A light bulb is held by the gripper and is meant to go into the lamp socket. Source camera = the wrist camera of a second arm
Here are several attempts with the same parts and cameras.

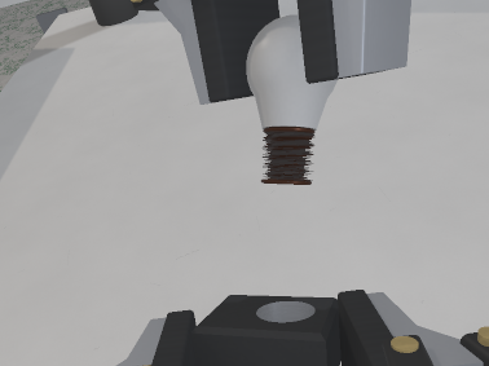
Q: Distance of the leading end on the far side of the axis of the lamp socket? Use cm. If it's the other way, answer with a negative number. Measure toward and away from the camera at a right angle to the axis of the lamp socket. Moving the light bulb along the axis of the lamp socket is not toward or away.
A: +0.55
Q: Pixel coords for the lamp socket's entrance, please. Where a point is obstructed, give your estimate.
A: [285, 311]
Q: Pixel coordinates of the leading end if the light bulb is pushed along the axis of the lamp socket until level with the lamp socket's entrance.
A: [293, 302]
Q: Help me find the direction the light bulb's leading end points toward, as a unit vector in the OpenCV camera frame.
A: [-0.04, 0.98, 0.18]

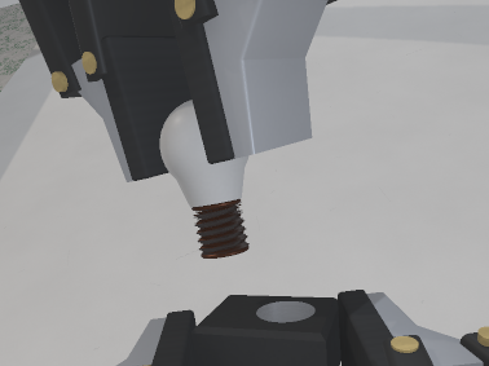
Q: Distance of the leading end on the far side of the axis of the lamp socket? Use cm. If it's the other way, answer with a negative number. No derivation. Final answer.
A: +0.47
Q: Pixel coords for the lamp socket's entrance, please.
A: [285, 311]
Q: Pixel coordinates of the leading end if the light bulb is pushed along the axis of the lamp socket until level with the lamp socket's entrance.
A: [230, 308]
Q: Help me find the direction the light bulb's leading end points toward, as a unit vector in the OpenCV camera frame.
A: [0.18, 0.97, 0.18]

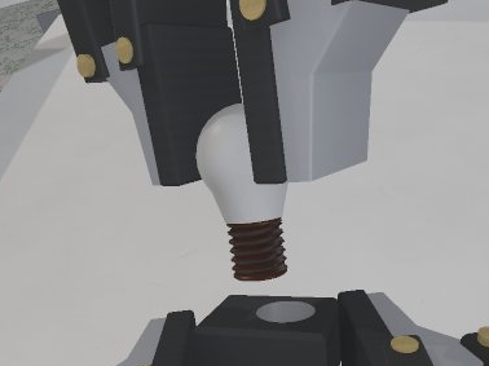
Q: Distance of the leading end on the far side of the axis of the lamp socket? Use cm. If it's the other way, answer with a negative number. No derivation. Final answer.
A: -0.55
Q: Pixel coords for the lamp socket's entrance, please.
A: [285, 311]
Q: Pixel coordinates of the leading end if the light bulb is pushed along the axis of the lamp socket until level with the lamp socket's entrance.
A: [264, 321]
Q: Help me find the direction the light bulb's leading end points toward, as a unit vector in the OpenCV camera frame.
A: [0.13, 0.97, 0.20]

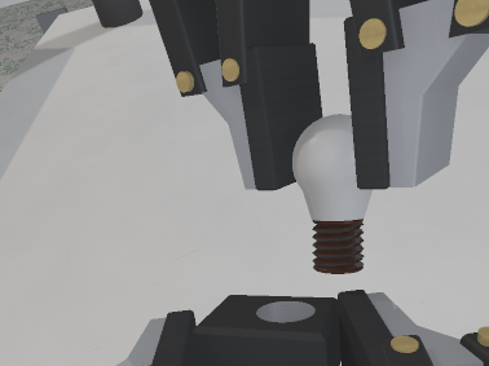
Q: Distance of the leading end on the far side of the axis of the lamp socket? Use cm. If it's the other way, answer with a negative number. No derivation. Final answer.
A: +0.65
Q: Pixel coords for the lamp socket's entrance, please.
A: [285, 311]
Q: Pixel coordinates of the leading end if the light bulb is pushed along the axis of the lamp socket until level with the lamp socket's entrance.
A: [339, 299]
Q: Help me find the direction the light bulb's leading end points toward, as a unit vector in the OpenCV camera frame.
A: [0.05, 0.98, 0.19]

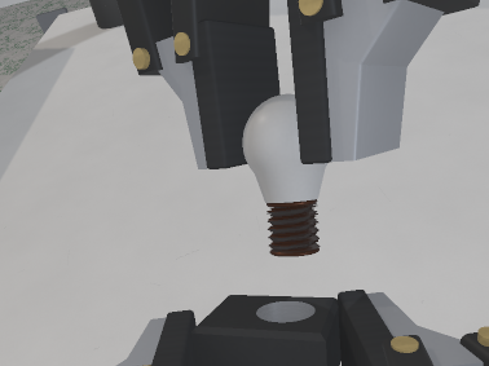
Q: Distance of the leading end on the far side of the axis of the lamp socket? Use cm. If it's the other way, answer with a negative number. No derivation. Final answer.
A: +0.41
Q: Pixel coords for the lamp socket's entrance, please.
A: [285, 311]
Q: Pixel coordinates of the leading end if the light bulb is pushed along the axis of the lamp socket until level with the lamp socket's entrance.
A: [297, 304]
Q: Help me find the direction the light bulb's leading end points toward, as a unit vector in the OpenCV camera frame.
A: [0.08, 0.98, 0.18]

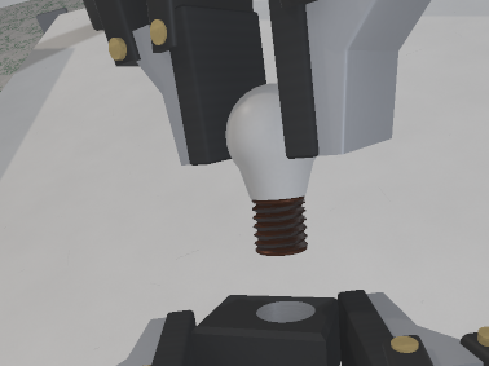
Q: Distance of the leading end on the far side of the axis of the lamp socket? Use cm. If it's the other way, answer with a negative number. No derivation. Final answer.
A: 0.00
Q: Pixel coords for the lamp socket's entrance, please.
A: [285, 311]
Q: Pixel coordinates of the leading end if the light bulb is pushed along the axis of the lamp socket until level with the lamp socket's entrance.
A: [285, 311]
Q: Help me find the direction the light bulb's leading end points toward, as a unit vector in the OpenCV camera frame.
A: [0.09, 0.97, 0.24]

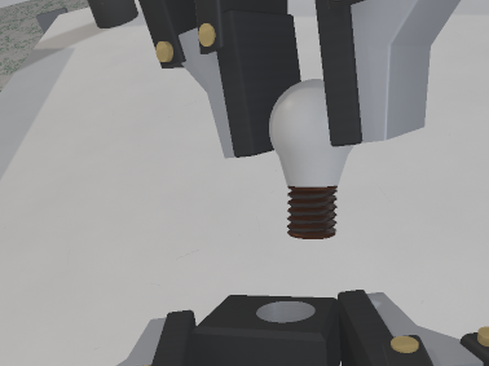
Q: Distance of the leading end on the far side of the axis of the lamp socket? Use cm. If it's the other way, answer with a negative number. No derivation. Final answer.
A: +0.96
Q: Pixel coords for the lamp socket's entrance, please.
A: [285, 311]
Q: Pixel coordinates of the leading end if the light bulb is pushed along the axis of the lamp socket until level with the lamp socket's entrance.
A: [314, 295]
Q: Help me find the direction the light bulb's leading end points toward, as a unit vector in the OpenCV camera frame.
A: [0.02, 0.96, 0.26]

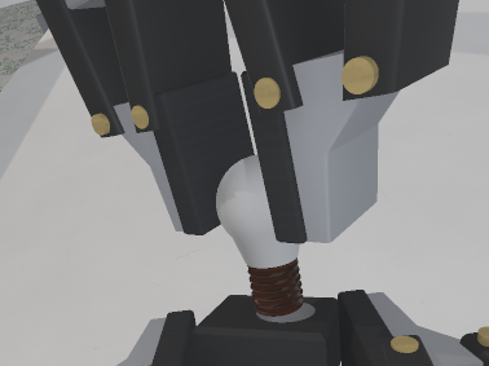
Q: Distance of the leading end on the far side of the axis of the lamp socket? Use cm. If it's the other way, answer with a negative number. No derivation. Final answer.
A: +0.17
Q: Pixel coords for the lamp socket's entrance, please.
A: [285, 311]
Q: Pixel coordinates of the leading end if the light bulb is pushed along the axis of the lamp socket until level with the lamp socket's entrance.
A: [279, 308]
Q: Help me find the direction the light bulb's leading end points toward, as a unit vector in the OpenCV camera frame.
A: [0.17, 0.93, 0.33]
